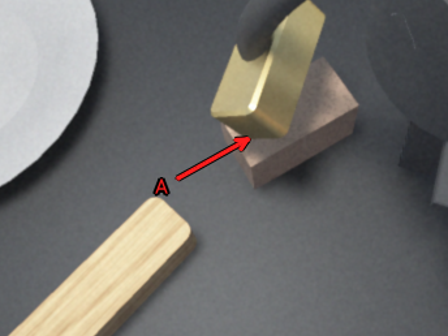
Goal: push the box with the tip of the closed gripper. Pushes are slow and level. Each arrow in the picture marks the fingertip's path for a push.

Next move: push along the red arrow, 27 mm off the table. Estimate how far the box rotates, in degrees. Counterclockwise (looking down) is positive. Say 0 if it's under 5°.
0
